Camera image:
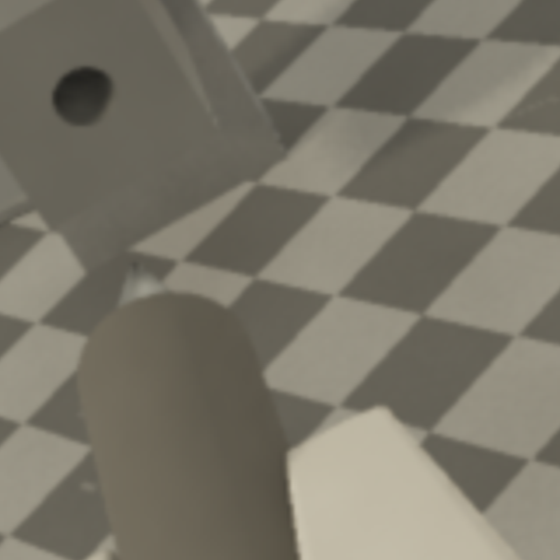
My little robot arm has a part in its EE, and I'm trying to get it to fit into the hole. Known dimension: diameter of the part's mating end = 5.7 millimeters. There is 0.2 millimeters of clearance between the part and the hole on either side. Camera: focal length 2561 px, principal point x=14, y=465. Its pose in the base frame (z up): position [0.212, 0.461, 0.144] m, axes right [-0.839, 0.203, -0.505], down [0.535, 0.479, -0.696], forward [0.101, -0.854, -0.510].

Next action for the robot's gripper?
It's lined up and straight, so guide it straight in.

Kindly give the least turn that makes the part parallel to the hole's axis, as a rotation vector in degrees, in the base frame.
[0, 0, 0]

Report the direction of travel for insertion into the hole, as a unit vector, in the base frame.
[-0.12, -0.99, 0.00]
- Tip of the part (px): x=135, y=267
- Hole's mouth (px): x=84, y=96
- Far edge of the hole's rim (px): x=93, y=125
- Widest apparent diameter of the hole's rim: 65 px
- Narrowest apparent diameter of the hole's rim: 59 px
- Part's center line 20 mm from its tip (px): x=173, y=394
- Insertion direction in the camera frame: [-0.10, -0.54, 0.84]
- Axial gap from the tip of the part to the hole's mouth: 32.8 mm
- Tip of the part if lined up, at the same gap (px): x=135, y=266
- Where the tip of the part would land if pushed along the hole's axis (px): x=84, y=97
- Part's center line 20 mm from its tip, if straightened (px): x=173, y=394
